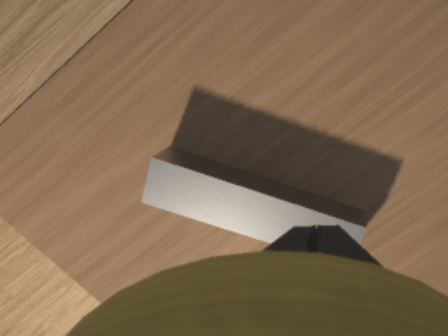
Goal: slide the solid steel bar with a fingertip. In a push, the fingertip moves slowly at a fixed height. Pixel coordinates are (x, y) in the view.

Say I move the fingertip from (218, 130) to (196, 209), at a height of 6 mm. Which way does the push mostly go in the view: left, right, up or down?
down

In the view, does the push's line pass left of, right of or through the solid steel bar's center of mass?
Left of it

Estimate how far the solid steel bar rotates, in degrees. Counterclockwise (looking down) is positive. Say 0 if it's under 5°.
31
